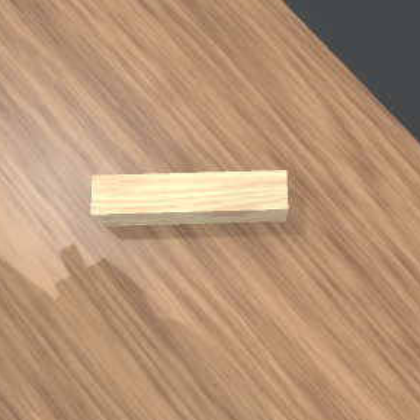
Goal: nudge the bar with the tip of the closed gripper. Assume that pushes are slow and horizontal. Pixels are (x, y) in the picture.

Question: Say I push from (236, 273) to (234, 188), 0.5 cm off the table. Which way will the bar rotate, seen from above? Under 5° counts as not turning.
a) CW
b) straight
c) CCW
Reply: c

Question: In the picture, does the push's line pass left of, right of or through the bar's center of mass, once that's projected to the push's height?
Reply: Right of it
